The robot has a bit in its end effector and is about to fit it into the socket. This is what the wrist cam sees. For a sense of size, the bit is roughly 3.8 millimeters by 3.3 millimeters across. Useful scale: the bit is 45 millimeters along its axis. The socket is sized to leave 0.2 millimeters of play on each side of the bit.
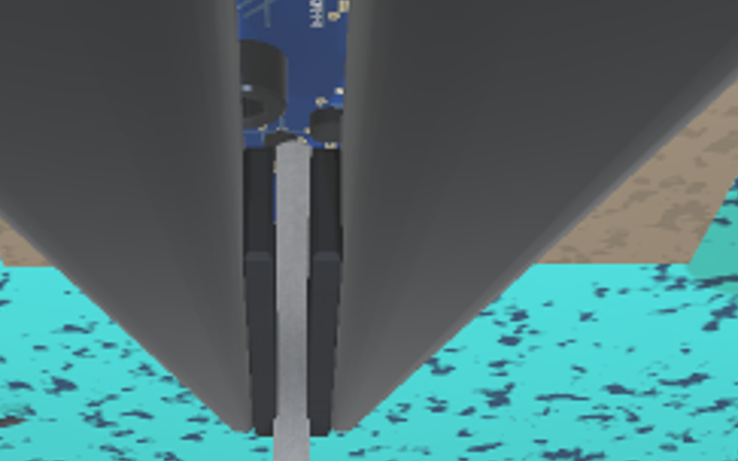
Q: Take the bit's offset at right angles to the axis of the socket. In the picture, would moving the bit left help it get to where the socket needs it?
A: Yes
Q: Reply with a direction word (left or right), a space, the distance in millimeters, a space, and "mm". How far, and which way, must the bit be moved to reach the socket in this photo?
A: left 4.8 mm
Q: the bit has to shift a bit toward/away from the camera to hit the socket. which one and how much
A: away, 4.1 mm
